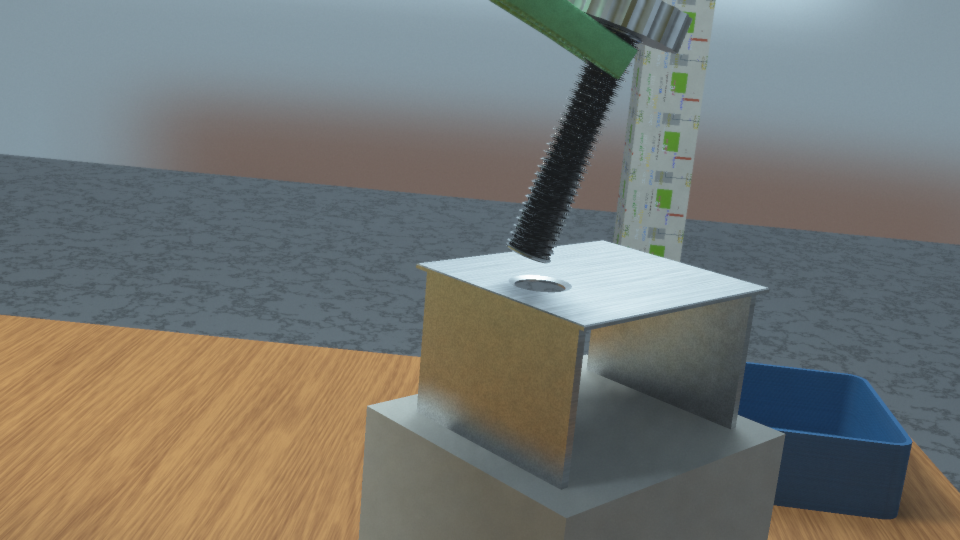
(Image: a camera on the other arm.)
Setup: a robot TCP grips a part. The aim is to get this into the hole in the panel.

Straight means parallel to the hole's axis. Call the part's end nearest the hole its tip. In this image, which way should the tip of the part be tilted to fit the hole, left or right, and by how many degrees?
Right, 17 degrees
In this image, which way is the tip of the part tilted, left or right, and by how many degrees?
Left, 17 degrees
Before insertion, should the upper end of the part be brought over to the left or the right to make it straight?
left
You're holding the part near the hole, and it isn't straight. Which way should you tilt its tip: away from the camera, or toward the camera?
away
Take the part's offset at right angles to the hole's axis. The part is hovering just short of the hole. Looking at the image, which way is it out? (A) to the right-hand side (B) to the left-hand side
B
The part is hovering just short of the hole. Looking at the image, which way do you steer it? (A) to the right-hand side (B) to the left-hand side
A
